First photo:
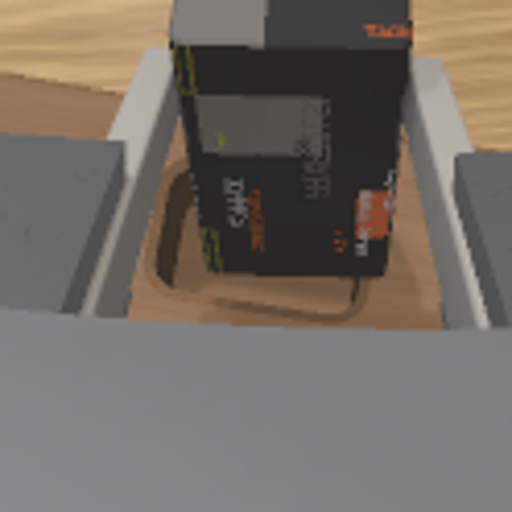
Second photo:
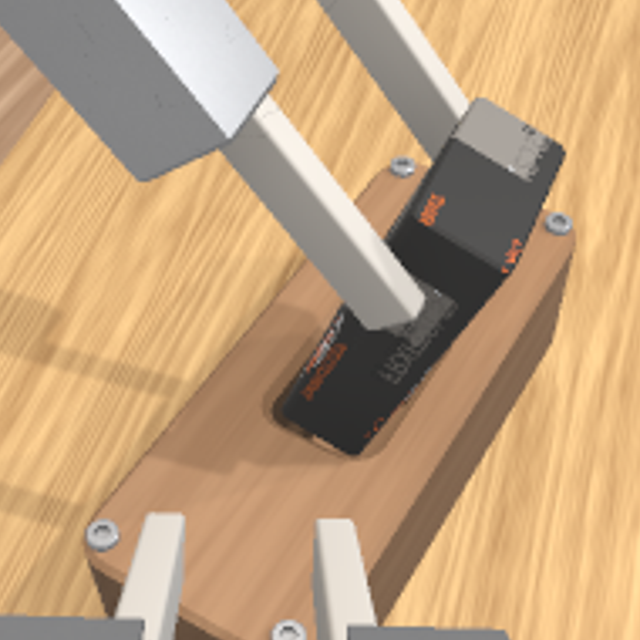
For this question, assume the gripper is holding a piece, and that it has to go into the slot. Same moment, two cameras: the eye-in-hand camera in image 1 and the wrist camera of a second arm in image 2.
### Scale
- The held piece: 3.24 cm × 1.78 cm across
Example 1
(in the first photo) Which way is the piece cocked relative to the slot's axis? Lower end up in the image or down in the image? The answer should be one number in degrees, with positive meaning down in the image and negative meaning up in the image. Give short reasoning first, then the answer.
Lower end at [297, 236]
50 mm back along its center line: [293, 62]
If it were straight, that would be at [297, 179]
The difference has a component of 124.0 px up in the image
At about 6.79 px/mm, that's 124.0 / 6.79 = 18.3 mm
Its rear end leans asin(18.3 / 50) = 21° that way, so its lower end points down in the image
So: +21
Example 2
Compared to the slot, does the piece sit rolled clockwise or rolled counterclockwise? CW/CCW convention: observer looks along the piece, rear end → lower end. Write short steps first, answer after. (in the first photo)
Across its lower end, its midline runs from [212, 233] to [382, 237]
Matched to the slot, that would run from [213, 224] to [382, 246]
So it's rolled about 7° counterclockwise
So: Counterclockwise
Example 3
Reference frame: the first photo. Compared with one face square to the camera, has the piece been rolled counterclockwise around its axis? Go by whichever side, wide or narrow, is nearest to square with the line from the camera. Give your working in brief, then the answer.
Across its lower end, its midline runs from [212, 233] to [382, 237]
Square to the camera, that would run from [212, 237] to [382, 233]
So it's rolled about 3° clockwise
So: No
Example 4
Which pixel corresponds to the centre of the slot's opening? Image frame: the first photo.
[261, 239]
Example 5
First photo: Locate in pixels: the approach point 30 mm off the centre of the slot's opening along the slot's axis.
[255, 211]
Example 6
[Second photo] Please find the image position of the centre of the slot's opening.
[359, 370]
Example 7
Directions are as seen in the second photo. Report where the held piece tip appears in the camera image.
[348, 379]
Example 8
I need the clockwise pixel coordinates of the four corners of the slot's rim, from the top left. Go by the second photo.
[354, 291], [452, 331], [364, 460], [261, 411]
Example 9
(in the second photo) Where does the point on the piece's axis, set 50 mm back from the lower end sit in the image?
[455, 232]
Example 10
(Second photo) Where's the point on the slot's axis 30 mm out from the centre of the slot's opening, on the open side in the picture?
[362, 270]
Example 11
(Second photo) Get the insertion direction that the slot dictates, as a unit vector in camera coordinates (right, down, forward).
[0.02, 0.63, 0.77]
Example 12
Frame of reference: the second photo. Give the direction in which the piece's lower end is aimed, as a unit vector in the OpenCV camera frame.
[-0.32, 0.49, 0.81]
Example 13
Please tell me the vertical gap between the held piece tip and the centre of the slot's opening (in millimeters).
4.8 mm
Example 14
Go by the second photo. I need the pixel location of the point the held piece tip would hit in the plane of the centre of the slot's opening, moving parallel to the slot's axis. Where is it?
[347, 394]
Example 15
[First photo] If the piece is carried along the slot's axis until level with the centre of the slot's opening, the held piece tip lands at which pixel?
[297, 240]
